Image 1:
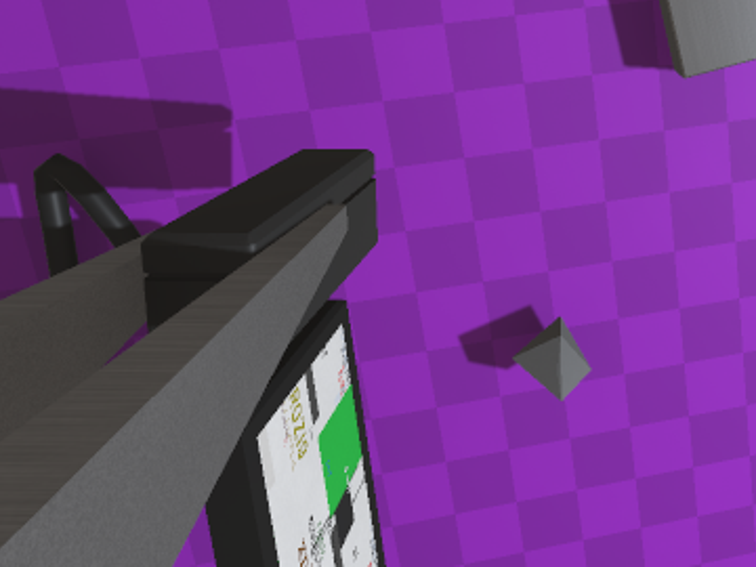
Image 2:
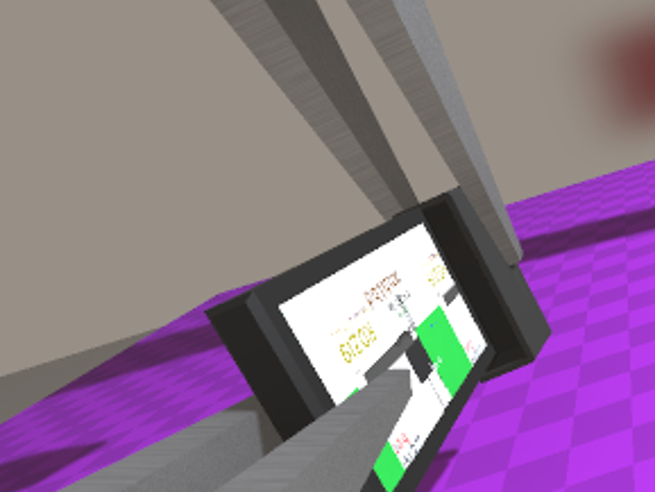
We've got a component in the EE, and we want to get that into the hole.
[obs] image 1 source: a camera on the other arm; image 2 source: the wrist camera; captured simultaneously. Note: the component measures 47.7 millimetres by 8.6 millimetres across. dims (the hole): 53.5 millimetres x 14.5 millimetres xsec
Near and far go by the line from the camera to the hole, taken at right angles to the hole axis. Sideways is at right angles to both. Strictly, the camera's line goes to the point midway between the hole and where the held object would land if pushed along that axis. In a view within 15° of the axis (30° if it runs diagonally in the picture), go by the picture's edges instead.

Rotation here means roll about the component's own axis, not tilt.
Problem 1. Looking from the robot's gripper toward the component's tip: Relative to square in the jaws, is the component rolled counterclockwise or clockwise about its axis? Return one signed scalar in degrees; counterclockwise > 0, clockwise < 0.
22.7
